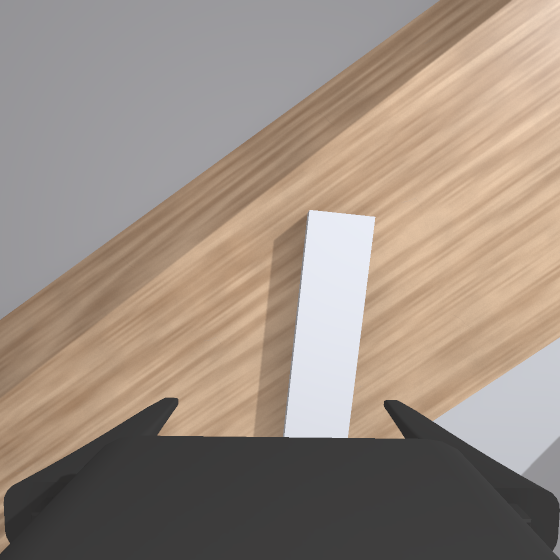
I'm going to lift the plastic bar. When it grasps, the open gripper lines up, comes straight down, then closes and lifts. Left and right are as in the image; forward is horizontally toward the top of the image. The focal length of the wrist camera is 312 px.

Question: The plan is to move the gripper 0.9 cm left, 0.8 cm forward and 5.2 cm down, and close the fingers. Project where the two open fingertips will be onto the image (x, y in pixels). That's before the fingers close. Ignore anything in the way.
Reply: (190, 354) and (345, 356)

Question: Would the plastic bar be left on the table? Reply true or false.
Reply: true
